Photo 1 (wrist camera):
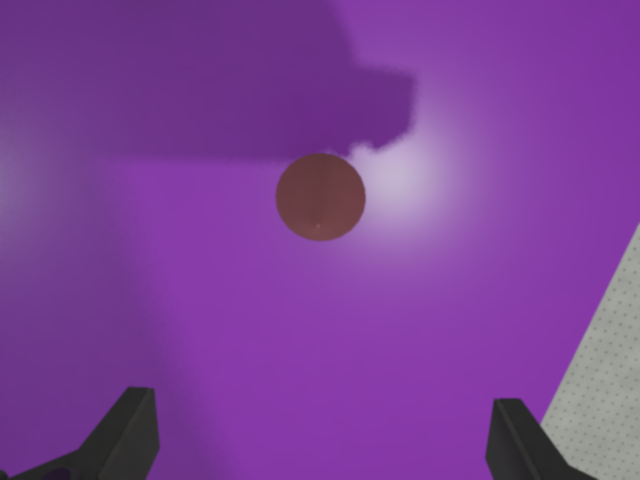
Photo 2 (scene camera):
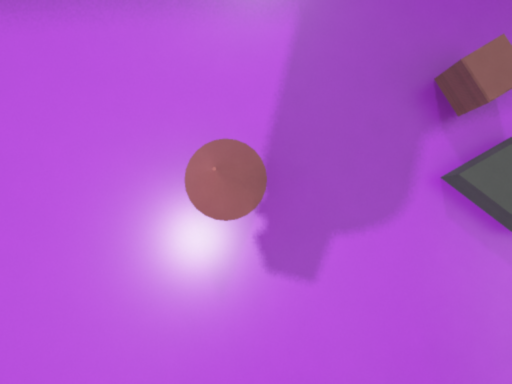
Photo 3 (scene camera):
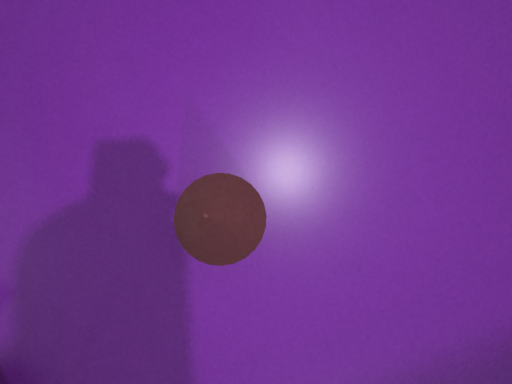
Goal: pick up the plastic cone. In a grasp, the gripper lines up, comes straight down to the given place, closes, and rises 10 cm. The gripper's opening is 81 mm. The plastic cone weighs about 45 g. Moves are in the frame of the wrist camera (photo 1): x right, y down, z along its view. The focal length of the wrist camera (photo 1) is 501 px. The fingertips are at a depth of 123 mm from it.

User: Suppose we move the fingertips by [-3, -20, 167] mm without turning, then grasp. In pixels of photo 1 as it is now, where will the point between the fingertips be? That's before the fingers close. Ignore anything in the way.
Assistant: [315, 282]

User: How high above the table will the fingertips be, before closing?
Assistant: 36 mm

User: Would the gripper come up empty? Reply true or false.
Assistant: true

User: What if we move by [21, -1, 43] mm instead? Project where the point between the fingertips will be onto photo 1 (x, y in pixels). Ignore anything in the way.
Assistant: [384, 374]

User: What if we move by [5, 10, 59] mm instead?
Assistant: [334, 392]

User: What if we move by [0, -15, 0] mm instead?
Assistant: [322, 359]

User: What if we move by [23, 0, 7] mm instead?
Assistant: [411, 412]
